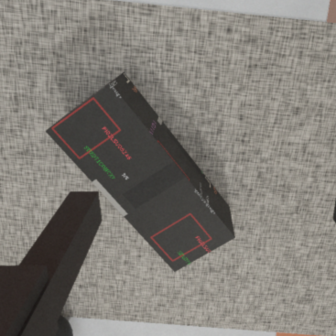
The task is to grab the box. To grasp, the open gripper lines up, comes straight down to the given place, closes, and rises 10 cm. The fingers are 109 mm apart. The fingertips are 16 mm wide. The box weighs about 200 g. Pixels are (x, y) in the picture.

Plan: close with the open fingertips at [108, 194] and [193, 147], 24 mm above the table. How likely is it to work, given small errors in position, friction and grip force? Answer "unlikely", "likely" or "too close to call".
likely
